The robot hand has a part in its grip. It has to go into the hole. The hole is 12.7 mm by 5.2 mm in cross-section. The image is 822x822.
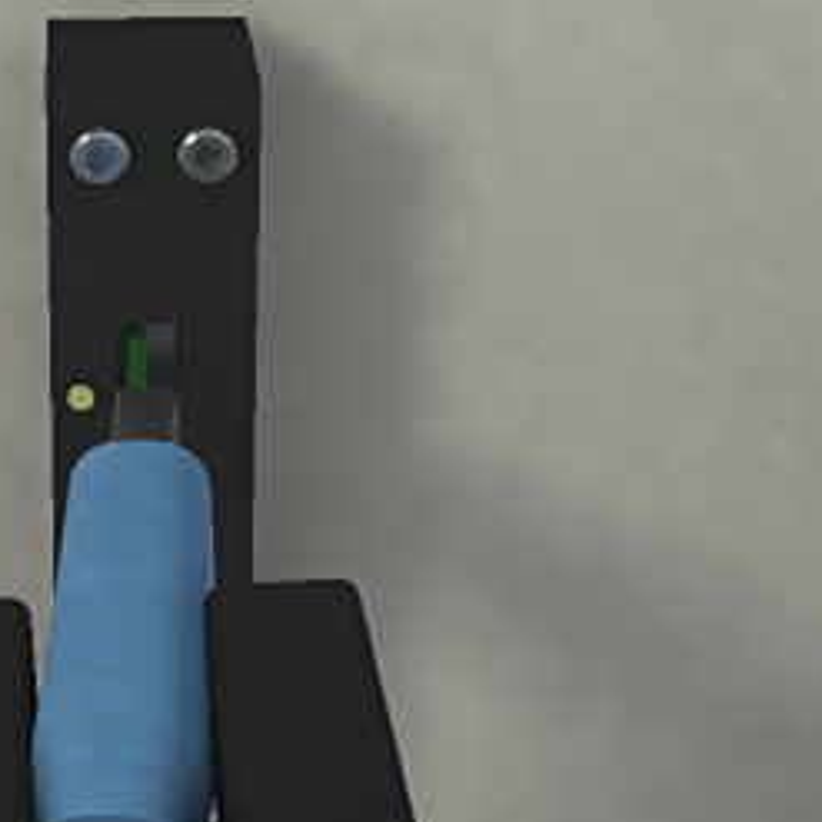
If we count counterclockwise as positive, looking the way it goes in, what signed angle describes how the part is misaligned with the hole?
3°
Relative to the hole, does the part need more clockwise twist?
Yes.
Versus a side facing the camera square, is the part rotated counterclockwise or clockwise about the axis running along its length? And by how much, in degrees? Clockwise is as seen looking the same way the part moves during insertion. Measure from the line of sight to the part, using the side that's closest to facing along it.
7° counterclockwise
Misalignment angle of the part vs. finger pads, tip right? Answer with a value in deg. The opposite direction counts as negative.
5
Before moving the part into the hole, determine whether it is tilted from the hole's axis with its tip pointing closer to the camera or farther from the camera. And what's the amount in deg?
1° farther
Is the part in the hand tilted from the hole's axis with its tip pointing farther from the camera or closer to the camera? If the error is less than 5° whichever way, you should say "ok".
ok
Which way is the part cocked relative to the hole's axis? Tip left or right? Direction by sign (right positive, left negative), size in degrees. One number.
4
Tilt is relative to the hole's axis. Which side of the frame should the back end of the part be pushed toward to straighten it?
Right
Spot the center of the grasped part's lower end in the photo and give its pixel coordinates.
(151, 457)
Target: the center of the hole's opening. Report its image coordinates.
(149, 395)
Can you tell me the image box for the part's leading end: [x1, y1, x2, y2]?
[117, 386, 184, 526]
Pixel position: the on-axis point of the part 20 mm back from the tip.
(138, 613)
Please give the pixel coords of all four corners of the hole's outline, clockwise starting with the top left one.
(115, 324), (182, 324), (181, 465), (116, 465)
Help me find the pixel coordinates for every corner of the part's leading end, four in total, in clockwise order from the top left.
(117, 386), (177, 386), (184, 526), (125, 526)
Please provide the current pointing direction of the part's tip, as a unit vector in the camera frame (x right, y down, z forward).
[0.10, -0.33, 0.94]
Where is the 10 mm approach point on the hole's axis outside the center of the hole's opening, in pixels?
(153, 462)
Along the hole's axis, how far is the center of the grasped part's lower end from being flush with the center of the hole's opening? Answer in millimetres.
9.7 mm
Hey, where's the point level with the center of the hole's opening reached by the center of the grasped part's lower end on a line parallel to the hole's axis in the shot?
(146, 393)
